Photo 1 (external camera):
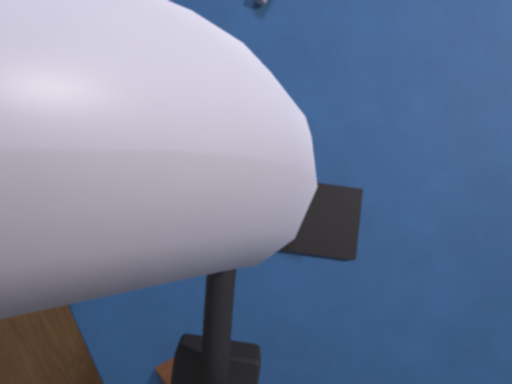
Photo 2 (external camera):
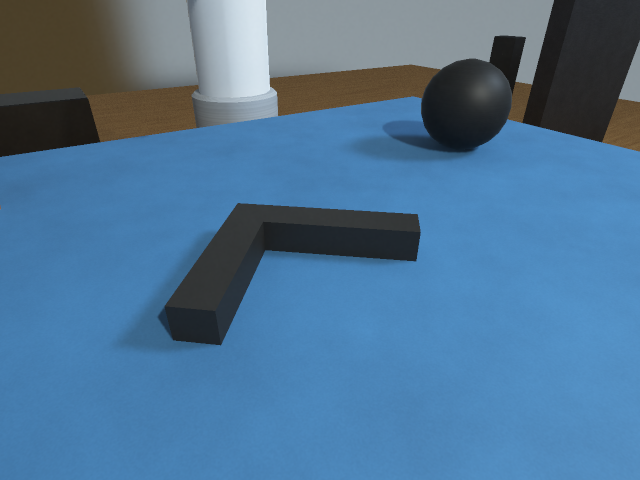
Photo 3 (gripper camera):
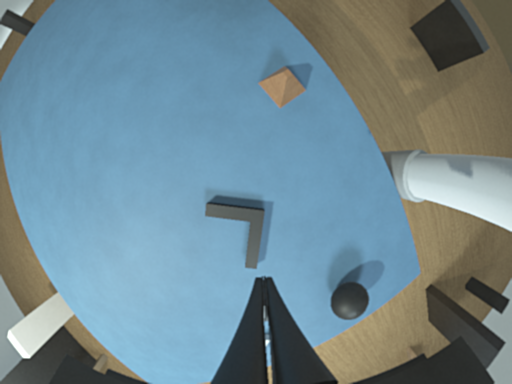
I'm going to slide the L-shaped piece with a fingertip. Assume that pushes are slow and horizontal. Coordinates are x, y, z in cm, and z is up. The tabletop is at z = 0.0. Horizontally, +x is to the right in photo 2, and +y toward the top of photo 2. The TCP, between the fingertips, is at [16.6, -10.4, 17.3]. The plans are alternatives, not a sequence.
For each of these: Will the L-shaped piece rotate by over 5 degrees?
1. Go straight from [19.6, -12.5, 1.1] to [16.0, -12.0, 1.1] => No
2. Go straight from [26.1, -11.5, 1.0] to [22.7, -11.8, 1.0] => No
